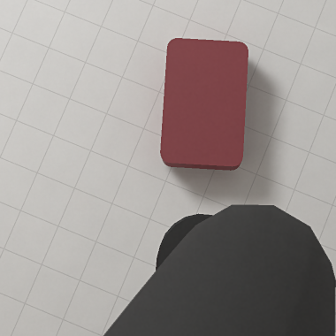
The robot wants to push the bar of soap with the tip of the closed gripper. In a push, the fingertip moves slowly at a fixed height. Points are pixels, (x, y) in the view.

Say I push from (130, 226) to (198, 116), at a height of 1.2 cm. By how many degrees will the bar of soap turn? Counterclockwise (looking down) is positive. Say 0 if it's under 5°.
0
